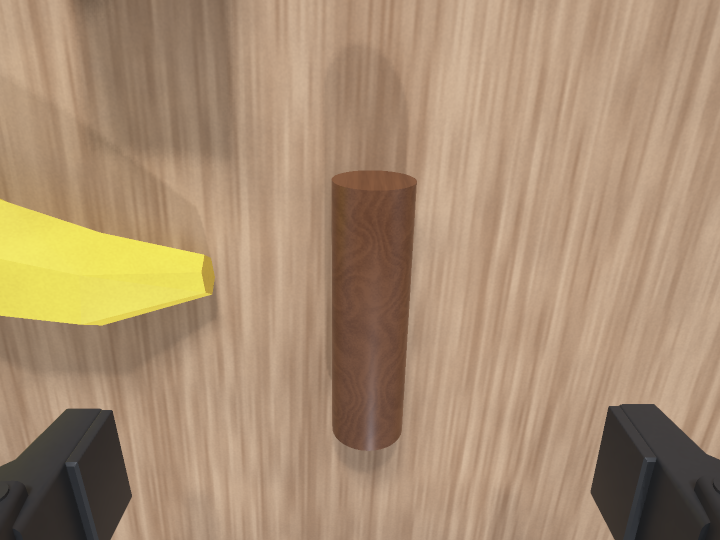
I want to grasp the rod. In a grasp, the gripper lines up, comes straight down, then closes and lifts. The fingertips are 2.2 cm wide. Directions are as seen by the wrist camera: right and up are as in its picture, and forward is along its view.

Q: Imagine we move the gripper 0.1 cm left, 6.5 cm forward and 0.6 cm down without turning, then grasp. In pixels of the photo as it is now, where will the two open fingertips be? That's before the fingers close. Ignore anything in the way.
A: (209, 402) and (505, 400)

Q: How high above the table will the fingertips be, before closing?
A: 0.6 cm

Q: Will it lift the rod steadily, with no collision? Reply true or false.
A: true
